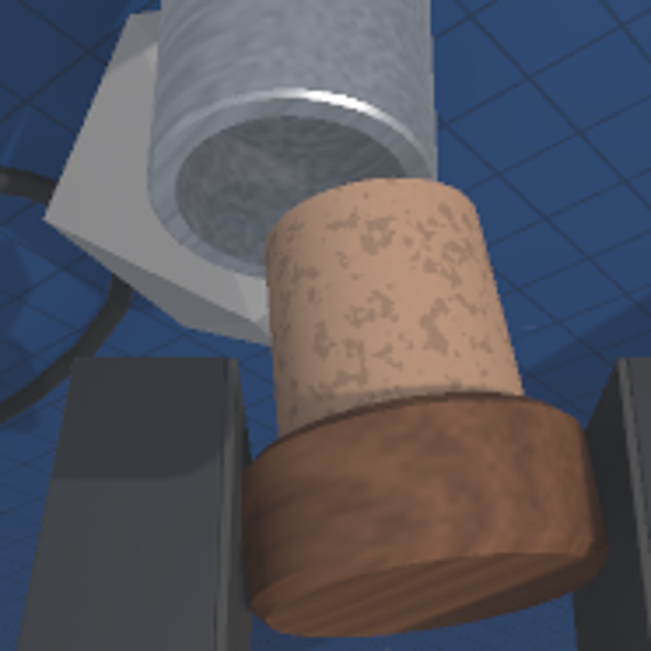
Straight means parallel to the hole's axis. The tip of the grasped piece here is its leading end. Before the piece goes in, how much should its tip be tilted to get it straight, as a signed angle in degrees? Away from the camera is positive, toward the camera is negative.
+7°

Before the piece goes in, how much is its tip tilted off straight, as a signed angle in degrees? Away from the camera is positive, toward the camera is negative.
-7°

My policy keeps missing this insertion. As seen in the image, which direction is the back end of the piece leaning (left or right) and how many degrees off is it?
Right, 8 degrees

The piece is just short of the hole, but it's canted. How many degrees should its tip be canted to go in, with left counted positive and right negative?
-8°

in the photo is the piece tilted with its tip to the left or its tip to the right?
left

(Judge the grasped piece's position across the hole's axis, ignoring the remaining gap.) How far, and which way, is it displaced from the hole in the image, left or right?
6 mm right

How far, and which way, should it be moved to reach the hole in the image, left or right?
6 mm left

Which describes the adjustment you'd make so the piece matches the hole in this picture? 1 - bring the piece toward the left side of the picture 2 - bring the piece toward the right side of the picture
1

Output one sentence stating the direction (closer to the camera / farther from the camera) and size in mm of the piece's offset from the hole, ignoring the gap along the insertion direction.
The piece is 1 mm closer to the camera.
